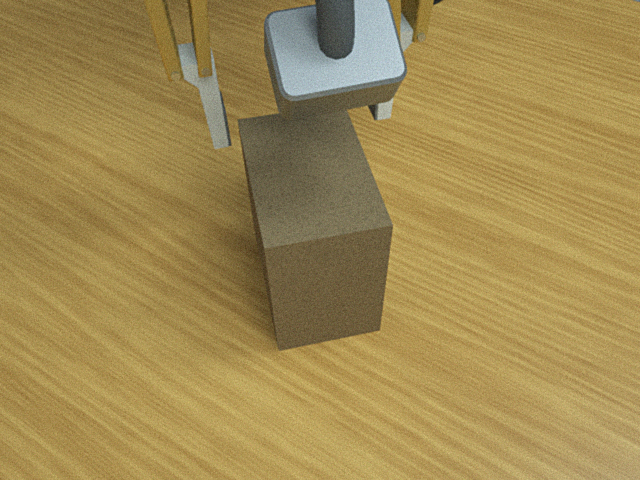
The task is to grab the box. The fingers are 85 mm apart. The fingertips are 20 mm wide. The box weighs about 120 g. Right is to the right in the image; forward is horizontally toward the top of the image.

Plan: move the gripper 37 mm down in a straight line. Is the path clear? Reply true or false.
true
